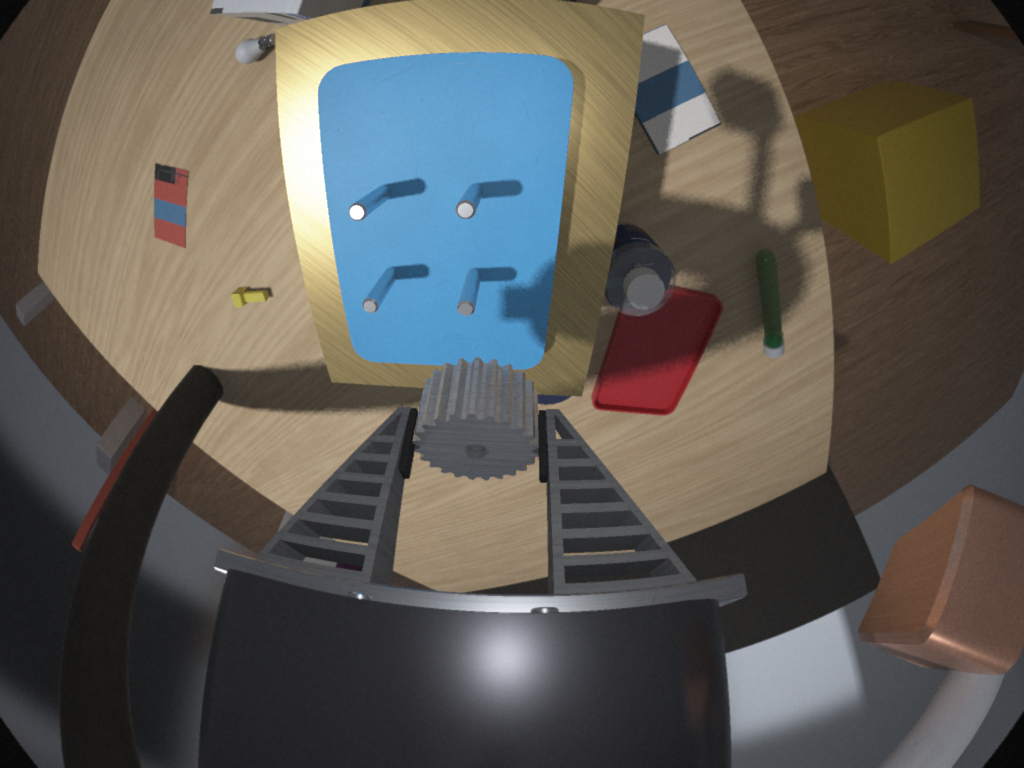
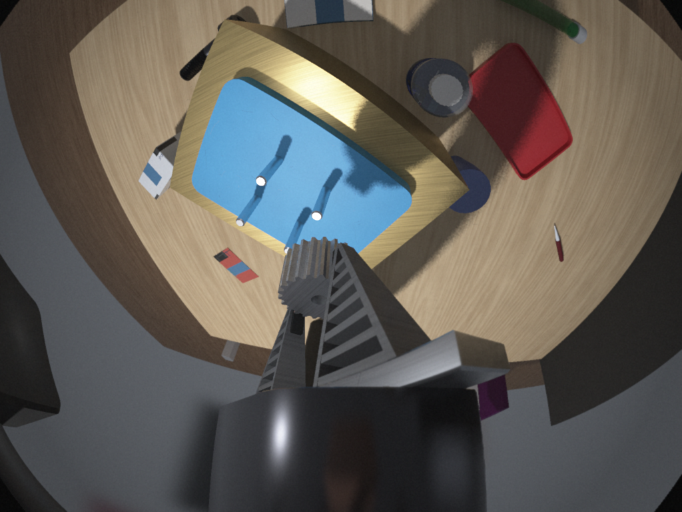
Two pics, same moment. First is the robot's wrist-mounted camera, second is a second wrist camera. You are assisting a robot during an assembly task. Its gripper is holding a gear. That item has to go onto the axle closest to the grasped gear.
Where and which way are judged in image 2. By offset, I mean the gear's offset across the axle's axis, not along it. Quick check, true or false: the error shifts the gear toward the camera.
True
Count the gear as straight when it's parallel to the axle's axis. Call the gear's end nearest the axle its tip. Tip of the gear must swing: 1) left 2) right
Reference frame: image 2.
2
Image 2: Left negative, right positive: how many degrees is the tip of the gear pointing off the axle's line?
-8°
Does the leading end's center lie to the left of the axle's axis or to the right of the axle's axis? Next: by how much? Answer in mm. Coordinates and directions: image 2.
right, 10.5 mm
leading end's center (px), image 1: (480, 397)
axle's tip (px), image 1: (465, 309)
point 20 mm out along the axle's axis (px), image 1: (458, 338)
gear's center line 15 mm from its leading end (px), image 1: (476, 438)
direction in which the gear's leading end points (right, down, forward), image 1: [0.02, -0.74, 0.67]
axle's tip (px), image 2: (316, 216)
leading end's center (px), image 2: (322, 264)
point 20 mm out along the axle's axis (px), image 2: (308, 238)
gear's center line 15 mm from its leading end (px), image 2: (320, 291)
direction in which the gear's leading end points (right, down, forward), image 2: [0.02, -0.74, 0.67]
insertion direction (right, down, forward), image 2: [0.14, -0.69, 0.71]
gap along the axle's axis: 40.2 mm
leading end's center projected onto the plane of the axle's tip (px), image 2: (336, 213)
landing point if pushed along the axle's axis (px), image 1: (488, 327)
